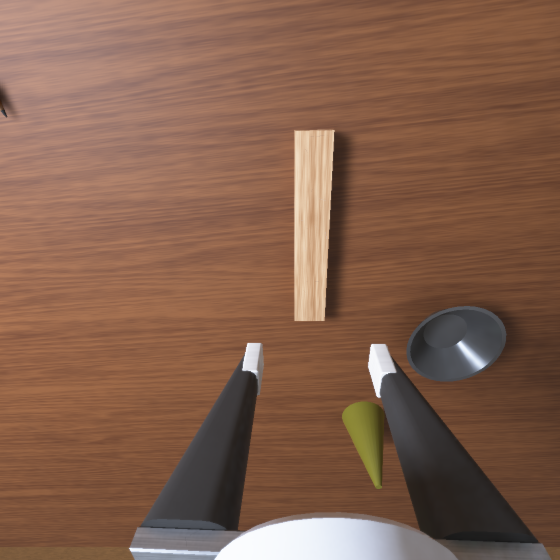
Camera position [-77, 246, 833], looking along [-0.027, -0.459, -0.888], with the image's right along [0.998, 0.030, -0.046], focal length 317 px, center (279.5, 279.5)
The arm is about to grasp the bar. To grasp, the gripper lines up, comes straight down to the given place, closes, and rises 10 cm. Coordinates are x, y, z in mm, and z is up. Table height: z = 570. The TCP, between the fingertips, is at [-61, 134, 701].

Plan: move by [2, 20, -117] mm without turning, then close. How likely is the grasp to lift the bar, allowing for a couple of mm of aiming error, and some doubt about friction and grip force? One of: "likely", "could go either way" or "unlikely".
could go either way
